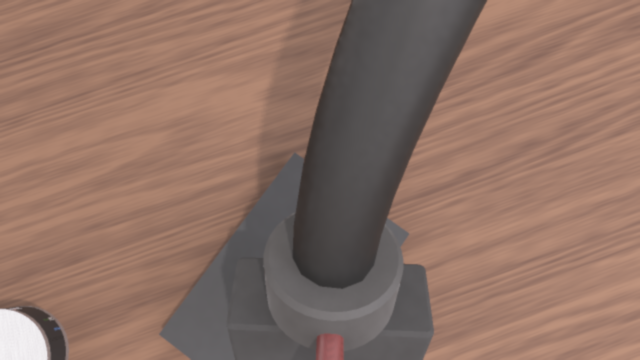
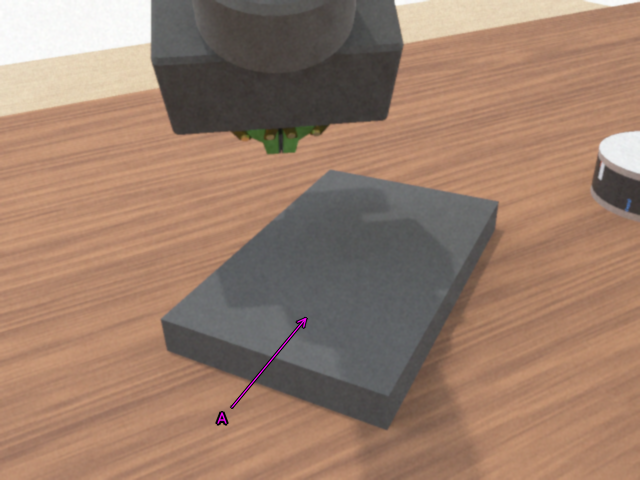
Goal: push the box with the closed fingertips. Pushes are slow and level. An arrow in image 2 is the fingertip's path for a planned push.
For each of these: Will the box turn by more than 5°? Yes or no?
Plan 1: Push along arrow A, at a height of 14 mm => No
